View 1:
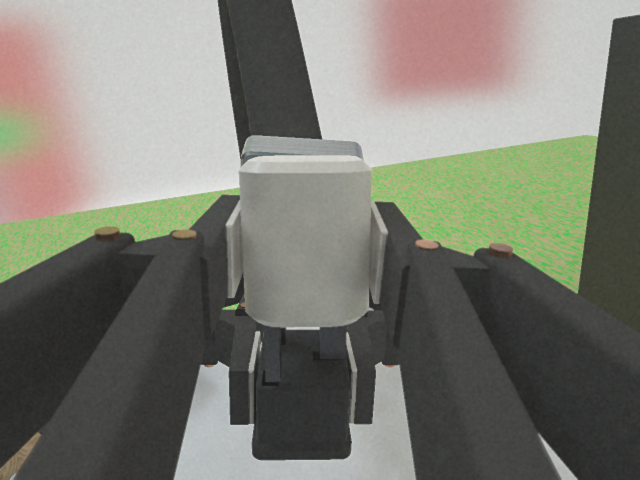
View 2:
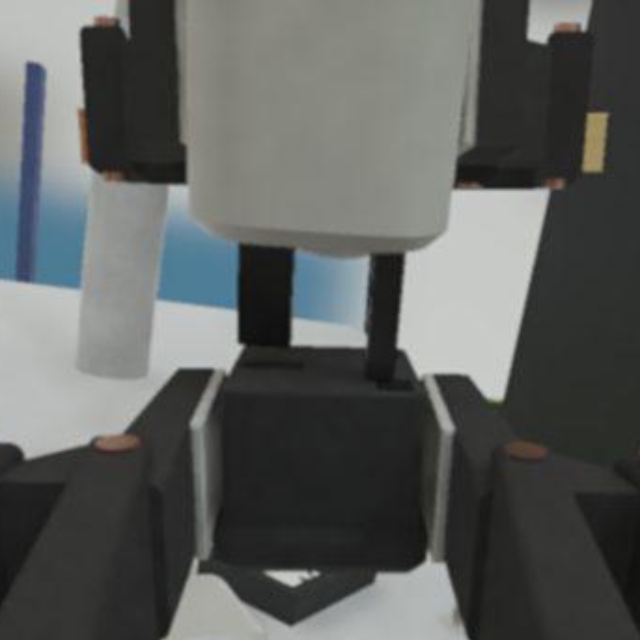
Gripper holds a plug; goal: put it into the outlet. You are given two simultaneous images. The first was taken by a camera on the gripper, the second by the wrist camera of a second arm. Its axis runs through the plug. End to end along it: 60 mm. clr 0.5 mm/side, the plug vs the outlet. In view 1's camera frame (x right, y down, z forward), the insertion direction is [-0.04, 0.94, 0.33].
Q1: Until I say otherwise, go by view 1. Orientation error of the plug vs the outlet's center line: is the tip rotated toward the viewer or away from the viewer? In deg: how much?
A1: toward, 6°

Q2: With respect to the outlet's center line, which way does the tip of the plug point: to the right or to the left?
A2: right

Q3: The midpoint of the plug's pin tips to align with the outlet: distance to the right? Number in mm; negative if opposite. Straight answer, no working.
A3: -1.6

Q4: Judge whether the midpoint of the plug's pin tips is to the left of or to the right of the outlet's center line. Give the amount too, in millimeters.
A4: right, 1.6 mm

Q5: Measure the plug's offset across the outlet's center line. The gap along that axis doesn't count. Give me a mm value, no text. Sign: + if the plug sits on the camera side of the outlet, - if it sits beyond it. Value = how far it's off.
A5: 3.7

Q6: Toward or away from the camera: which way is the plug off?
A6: Toward the camera

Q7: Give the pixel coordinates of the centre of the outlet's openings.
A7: (303, 355)

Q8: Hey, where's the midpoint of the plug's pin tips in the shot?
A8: (308, 357)

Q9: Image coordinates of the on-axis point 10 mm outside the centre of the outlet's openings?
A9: (303, 328)

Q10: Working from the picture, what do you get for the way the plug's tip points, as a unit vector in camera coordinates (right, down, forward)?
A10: [0.01, 0.97, 0.23]

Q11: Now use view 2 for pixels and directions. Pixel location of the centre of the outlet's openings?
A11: (324, 366)

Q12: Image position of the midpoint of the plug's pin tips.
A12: (314, 347)

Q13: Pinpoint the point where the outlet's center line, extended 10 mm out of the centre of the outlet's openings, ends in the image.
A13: (325, 297)

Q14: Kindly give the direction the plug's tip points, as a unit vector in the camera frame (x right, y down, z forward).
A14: [-0.07, 0.91, 0.41]

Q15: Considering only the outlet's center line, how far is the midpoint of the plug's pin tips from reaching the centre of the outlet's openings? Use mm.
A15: 2.0 mm

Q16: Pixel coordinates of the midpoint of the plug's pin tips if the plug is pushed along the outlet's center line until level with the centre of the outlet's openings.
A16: (314, 360)

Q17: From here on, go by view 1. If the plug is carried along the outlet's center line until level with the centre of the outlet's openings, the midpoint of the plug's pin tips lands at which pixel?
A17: (308, 363)
